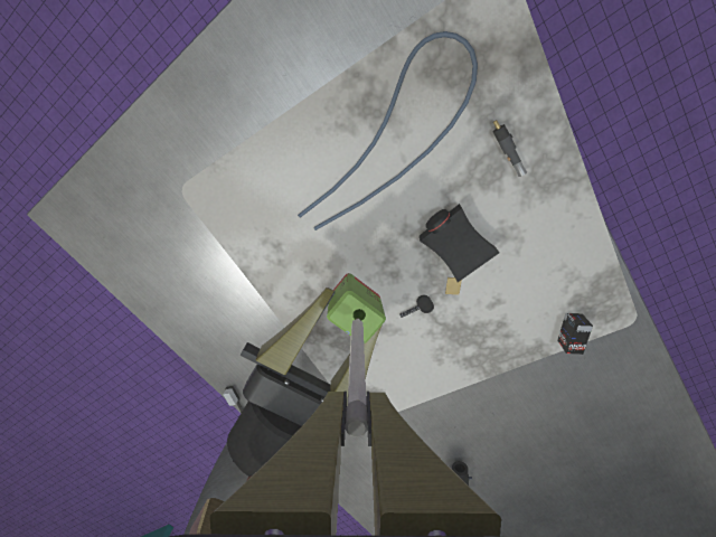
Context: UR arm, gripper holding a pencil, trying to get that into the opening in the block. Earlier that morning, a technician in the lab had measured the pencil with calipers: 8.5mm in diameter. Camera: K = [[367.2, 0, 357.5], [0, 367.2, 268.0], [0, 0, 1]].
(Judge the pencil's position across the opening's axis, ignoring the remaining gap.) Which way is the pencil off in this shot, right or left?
It's off to the left.

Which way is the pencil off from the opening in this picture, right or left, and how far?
Left, 2 mm

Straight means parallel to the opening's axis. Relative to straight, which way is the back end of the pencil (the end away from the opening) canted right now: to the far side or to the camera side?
Camera side

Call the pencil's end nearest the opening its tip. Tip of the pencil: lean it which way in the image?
Left

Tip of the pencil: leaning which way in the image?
Right

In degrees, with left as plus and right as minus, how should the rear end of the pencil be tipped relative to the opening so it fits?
-1.5°
